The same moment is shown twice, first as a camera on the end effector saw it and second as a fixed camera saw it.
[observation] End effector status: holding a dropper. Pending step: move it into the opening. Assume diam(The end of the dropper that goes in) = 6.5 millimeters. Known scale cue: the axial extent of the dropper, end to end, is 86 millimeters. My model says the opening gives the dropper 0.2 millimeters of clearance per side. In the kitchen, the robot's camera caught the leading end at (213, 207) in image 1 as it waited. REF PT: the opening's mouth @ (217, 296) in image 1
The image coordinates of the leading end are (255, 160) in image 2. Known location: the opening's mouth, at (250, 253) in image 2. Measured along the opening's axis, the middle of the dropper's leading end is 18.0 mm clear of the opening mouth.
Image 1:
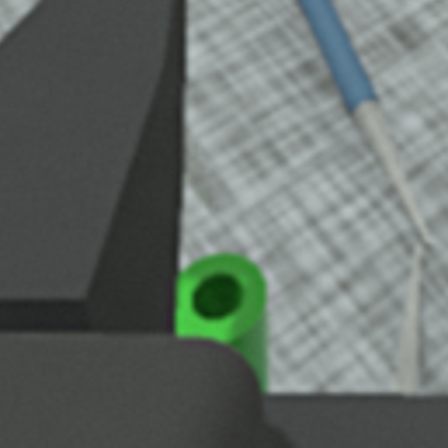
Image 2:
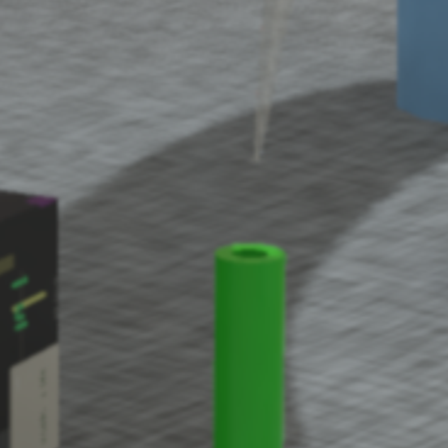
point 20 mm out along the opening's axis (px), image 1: (212, 215)
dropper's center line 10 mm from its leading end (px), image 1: (193, 172)
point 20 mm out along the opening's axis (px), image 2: (251, 147)
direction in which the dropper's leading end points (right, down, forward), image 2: [-0.14, 0.99, -0.01]
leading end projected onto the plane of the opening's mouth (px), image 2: (254, 256)
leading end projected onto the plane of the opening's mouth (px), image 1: (218, 280)
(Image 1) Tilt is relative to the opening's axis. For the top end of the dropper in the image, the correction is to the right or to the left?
right
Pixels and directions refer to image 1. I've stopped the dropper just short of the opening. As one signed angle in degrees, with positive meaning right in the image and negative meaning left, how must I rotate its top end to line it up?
11.1°
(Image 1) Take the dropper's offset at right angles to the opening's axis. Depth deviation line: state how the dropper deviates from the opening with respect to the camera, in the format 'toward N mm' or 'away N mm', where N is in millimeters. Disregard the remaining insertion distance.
away 2.4 mm
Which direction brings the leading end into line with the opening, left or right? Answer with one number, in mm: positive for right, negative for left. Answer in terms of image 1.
-0.2
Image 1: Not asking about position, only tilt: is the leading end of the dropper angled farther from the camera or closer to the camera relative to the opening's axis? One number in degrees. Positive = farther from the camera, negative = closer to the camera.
6.0
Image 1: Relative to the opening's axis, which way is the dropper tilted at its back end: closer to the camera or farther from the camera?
closer
